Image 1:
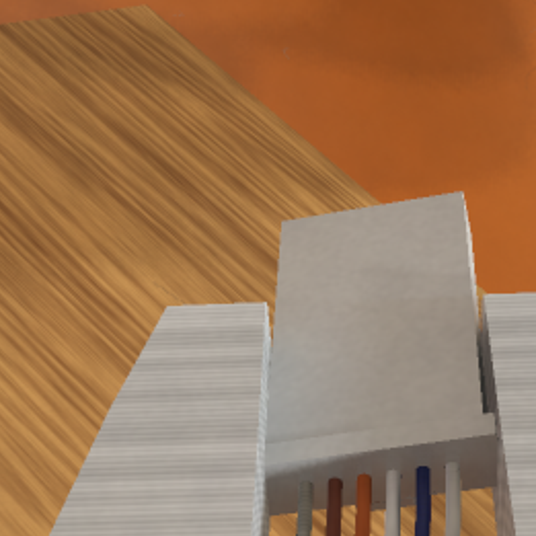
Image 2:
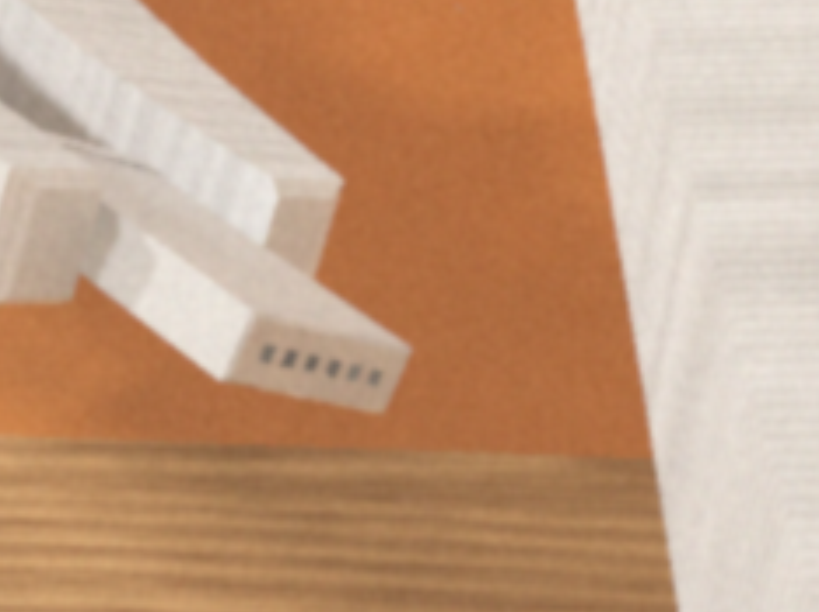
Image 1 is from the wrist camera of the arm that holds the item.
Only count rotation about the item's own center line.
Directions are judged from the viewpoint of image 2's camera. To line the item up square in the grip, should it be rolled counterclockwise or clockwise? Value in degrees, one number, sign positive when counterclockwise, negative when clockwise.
+10
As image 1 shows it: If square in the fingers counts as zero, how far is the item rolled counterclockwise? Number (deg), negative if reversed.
+10
